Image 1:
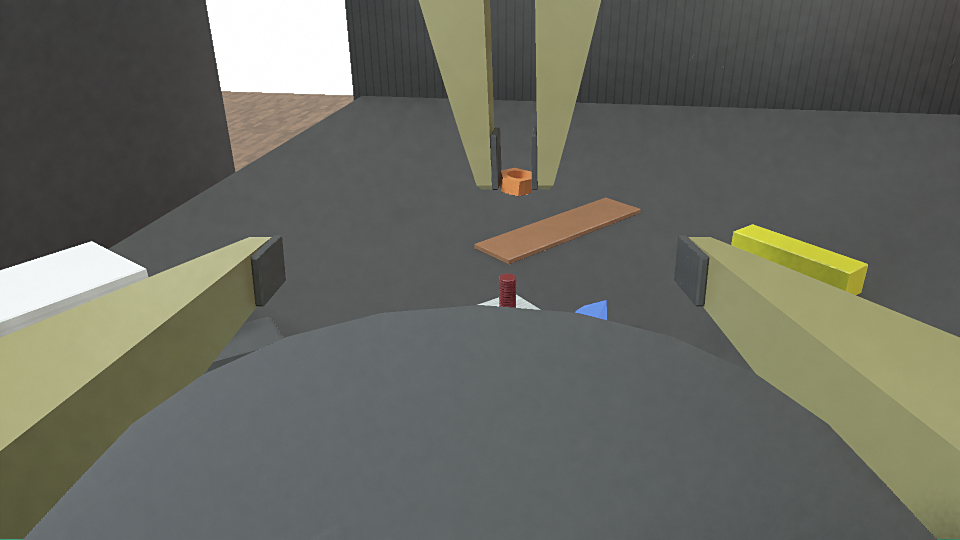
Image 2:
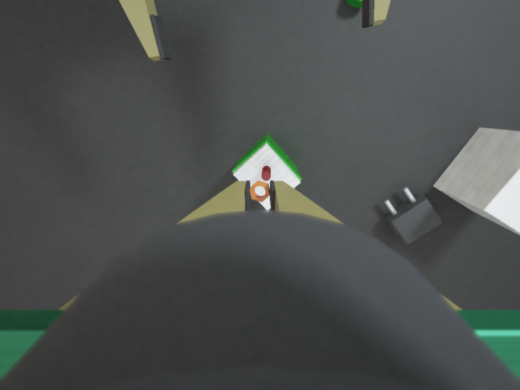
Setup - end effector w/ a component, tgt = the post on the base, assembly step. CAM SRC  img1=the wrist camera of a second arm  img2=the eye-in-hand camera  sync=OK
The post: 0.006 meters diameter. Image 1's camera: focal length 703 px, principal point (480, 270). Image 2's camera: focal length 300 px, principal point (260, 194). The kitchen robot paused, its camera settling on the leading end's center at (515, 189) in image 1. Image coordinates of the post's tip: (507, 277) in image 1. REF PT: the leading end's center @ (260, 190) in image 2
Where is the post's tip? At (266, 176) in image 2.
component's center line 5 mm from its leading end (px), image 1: (517, 174)
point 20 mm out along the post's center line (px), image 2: (265, 184)
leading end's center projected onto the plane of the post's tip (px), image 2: (262, 177)
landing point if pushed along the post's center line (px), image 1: (514, 276)
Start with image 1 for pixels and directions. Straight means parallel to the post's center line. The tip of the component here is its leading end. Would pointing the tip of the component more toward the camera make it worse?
No
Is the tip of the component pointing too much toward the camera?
No
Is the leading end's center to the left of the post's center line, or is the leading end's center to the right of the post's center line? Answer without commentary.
right
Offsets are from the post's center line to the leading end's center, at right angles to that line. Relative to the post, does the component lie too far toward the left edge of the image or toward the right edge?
It lies too far toward the right edge.
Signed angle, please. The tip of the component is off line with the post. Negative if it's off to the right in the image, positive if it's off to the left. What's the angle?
5°
